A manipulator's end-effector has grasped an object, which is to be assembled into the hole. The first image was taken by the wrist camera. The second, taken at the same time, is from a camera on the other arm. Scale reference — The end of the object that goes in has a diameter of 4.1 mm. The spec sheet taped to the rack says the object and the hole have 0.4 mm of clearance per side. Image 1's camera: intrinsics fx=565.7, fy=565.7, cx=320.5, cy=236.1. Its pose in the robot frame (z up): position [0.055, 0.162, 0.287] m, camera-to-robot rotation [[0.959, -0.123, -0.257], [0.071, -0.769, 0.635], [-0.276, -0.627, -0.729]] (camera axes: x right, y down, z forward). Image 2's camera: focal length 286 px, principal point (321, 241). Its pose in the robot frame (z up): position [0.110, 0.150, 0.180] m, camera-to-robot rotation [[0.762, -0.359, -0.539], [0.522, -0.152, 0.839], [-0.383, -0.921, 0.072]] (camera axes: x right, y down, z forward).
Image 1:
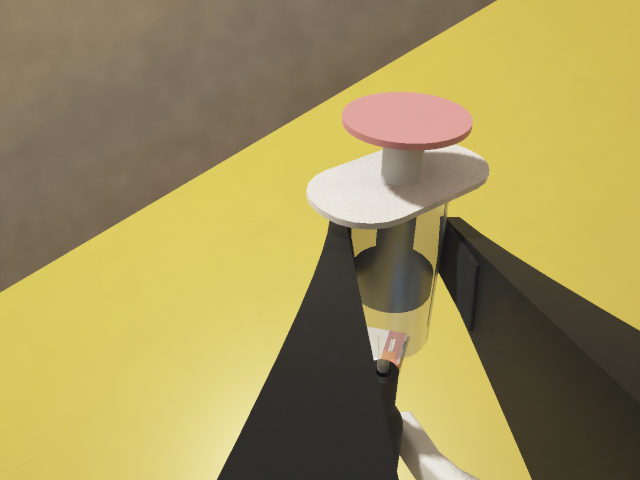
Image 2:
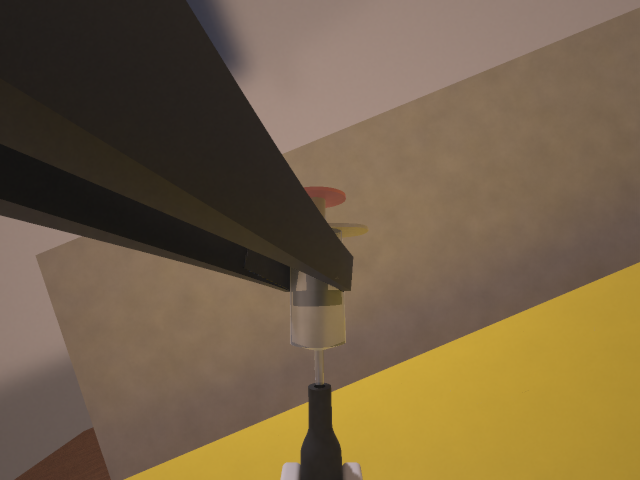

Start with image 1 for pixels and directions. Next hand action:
It's lined up and straight, so push it straight in.
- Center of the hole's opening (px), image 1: (383, 371)
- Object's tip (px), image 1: (382, 368)
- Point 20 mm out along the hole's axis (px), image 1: (387, 321)
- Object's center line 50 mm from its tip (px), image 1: (395, 229)
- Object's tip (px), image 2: (319, 383)
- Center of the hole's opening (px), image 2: (319, 386)
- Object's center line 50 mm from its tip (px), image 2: (316, 262)
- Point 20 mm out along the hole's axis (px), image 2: (318, 335)
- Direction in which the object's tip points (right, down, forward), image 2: [0.03, 0.99, -0.16]
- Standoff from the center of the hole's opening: 1 mm
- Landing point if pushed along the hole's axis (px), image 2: (319, 386)
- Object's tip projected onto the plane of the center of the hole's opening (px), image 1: (382, 370)
